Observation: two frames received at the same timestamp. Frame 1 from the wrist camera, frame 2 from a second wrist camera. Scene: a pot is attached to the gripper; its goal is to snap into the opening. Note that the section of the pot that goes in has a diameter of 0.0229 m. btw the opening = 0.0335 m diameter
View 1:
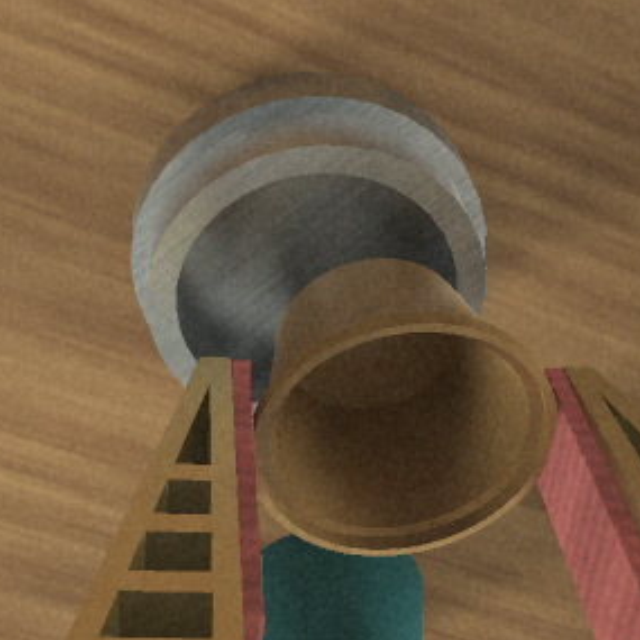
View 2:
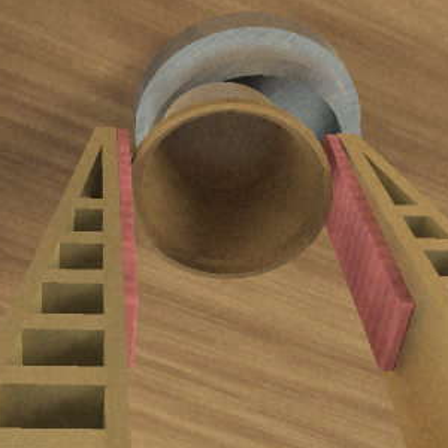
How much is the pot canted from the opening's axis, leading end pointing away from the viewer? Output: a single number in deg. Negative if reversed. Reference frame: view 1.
-4
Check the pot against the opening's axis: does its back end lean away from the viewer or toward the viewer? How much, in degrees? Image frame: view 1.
4° away
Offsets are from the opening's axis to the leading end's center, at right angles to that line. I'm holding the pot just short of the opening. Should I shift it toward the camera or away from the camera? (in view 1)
I should shift it toward the camera.
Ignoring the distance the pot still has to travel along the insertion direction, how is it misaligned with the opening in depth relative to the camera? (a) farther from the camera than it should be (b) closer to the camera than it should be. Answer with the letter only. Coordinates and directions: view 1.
a
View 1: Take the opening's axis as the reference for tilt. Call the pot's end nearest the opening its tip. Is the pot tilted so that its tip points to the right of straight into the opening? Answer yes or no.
no
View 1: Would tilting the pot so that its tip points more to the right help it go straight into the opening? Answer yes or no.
yes
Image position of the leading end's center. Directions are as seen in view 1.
(370, 337)
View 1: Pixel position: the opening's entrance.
(316, 299)
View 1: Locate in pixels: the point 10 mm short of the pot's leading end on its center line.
(386, 391)
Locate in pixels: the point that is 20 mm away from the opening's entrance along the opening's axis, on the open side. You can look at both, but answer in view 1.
(337, 402)
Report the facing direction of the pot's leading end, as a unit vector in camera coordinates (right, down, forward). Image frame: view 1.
[-0.09, -0.58, 0.81]
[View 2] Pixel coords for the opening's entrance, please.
(253, 153)
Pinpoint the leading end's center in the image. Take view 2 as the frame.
(221, 138)
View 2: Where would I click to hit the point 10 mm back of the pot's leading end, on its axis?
(224, 166)
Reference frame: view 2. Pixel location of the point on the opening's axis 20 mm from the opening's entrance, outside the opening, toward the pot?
(269, 219)
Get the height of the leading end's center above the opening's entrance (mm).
1.7
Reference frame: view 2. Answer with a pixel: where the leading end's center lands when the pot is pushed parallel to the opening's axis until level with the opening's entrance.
(220, 133)
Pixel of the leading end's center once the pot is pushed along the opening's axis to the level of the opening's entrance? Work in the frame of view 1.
(368, 329)
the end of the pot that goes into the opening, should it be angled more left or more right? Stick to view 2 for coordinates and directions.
left
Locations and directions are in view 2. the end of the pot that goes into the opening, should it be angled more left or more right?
left
